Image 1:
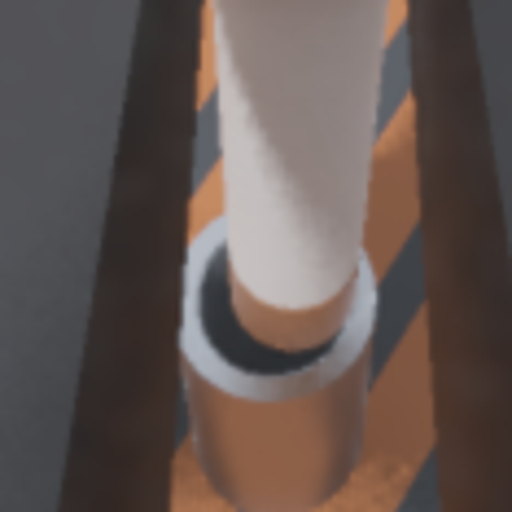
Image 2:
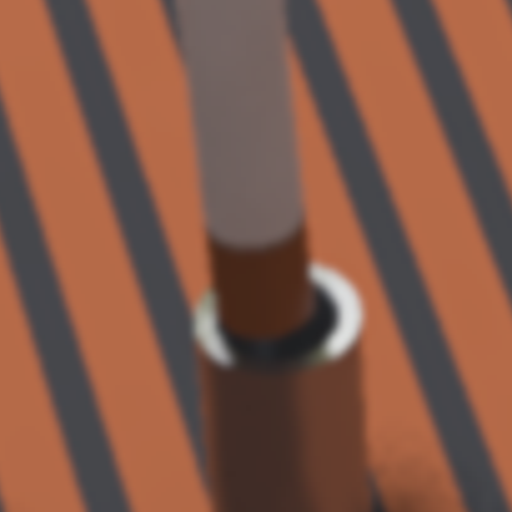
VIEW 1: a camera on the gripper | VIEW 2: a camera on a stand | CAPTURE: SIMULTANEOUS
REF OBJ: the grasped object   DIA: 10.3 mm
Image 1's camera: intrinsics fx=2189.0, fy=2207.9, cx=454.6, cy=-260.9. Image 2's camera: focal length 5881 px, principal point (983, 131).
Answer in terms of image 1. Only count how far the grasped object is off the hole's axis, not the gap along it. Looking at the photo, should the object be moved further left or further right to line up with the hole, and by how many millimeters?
Further left, 2 mm

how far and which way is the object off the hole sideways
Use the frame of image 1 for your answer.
2 mm right

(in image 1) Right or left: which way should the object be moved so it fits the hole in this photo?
left

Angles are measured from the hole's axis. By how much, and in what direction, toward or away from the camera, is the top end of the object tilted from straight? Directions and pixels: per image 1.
2° toward the camera
